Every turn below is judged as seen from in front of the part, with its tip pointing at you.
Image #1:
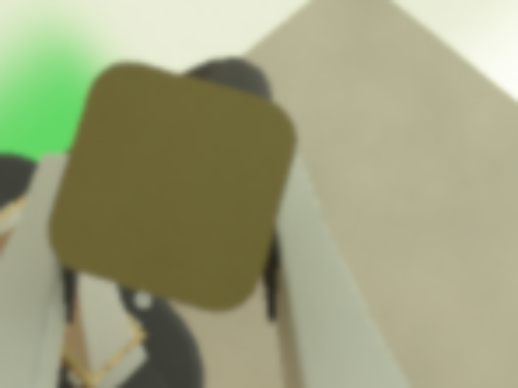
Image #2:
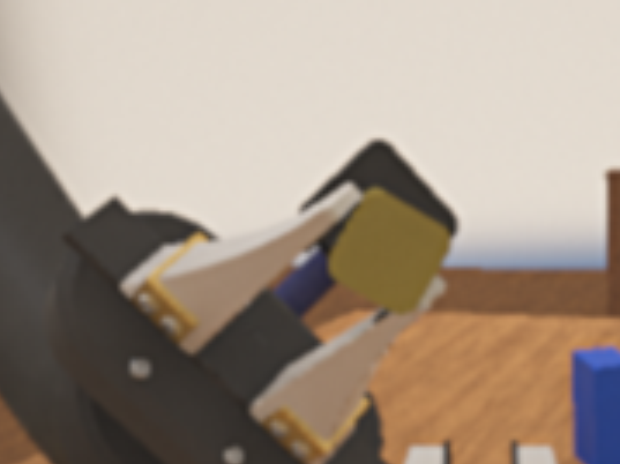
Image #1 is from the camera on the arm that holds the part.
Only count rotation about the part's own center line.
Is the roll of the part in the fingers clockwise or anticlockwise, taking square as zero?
anticlockwise
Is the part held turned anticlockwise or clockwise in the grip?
anticlockwise
